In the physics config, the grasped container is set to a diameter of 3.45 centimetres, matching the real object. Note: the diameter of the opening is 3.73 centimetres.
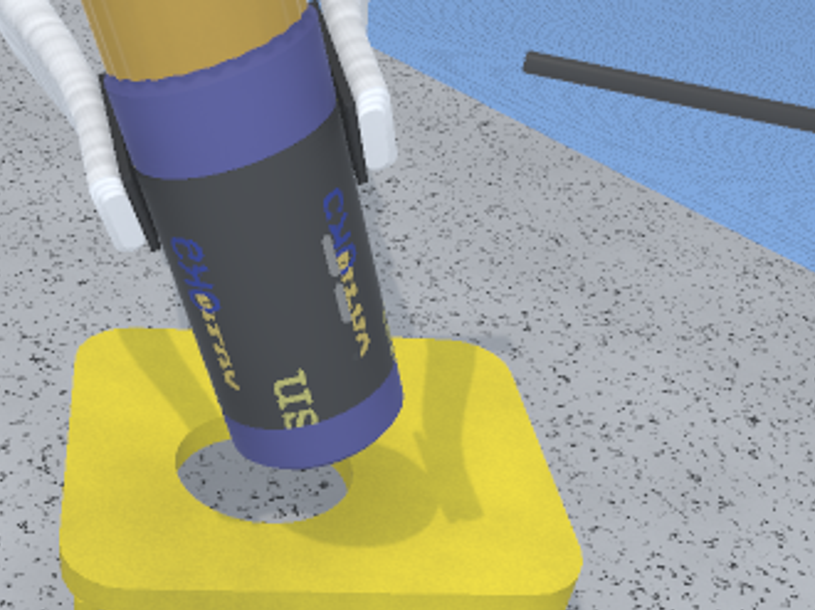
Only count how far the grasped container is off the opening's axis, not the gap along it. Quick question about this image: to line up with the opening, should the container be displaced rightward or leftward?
It should be displaced leftward.
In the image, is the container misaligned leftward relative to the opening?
No
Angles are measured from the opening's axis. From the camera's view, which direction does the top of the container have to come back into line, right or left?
Right
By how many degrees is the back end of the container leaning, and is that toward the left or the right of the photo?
21°, toward the left.
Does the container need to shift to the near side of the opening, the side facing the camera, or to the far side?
far
